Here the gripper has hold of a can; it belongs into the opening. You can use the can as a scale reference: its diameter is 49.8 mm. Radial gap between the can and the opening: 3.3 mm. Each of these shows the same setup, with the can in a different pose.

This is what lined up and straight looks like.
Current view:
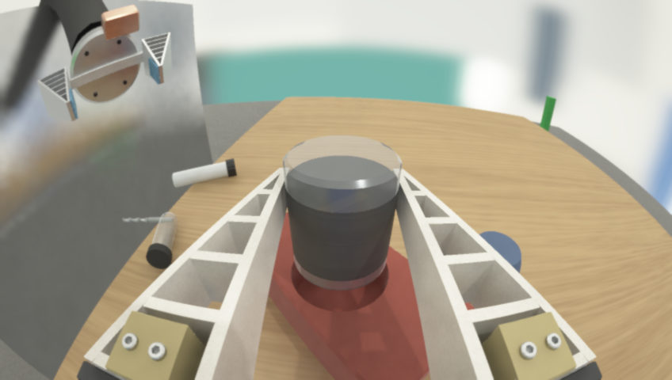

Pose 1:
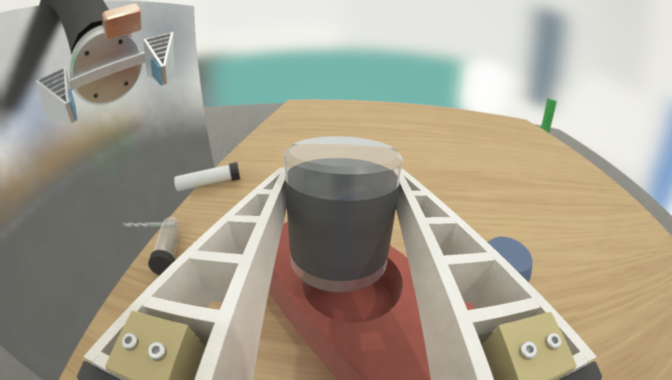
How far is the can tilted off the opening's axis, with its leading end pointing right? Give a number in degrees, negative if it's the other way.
-1

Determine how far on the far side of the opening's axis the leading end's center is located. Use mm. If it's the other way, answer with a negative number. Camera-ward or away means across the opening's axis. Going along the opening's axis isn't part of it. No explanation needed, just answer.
1.1

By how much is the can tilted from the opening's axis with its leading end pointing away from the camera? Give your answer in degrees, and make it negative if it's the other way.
-7

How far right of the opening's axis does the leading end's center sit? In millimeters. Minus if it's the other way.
-8.0

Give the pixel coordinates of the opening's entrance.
[352, 279]

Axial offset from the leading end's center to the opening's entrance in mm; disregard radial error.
14.0 mm

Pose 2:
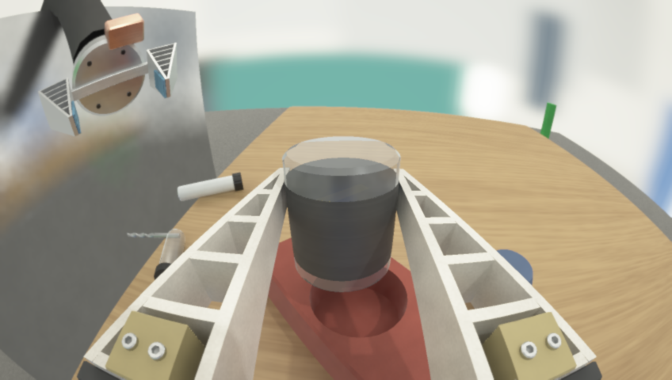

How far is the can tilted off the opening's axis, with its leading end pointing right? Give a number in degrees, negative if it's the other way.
2

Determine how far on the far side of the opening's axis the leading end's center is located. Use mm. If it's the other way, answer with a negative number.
4.8

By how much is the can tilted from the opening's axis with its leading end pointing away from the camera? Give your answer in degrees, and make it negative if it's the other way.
-5

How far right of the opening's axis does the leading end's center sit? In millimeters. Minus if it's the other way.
-10.3

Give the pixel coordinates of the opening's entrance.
[359, 295]

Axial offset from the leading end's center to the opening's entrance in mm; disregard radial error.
23.3 mm

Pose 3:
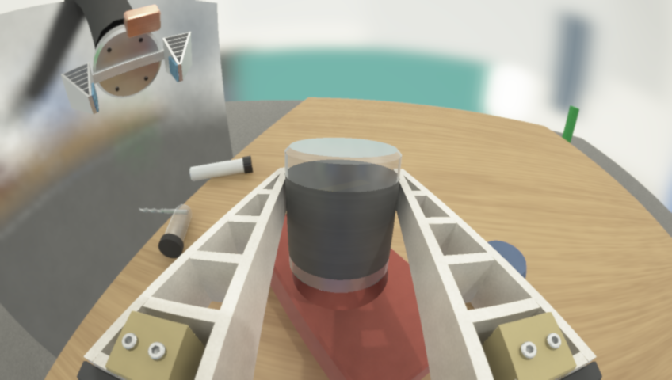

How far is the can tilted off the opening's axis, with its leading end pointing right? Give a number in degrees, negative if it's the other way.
-1

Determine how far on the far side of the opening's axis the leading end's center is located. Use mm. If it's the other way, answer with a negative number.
-10.8

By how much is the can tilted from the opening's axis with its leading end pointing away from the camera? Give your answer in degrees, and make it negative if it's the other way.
-12

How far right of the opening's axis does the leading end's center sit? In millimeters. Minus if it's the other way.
-1.0

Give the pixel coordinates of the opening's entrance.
[340, 270]

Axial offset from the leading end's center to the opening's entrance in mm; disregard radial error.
17.9 mm

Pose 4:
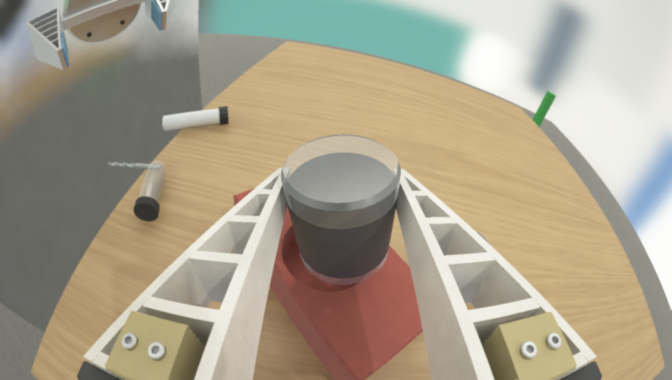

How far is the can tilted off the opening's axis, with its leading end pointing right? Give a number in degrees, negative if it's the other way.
13

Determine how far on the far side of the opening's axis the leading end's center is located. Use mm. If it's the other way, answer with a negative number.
-2.9

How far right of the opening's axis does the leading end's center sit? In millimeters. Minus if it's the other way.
8.9

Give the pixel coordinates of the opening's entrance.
[327, 249]

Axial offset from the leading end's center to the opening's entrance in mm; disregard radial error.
11.6 mm
